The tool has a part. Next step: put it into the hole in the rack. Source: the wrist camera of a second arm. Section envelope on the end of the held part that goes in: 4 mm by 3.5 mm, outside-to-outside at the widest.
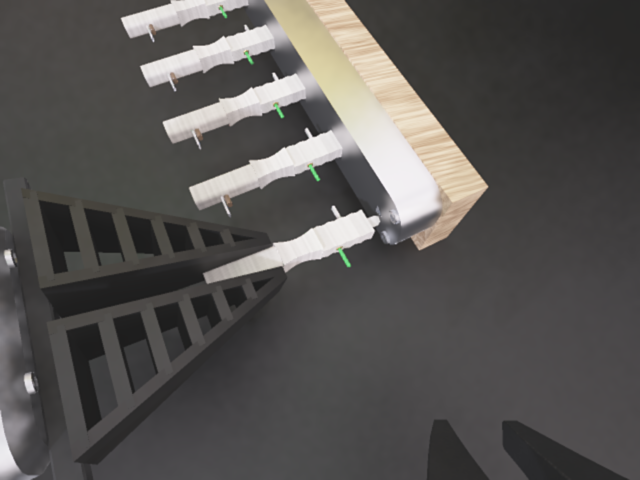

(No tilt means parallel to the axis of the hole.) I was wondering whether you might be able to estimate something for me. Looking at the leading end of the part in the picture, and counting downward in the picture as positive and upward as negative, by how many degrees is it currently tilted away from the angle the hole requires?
+2.2°
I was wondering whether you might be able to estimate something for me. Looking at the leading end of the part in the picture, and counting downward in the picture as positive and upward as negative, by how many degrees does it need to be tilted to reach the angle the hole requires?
-2.2°
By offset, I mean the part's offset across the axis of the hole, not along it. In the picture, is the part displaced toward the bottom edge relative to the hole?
Yes
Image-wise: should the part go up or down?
Up
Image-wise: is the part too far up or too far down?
Too far down
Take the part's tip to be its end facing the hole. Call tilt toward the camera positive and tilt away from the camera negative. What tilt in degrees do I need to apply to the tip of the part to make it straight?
+7.2°
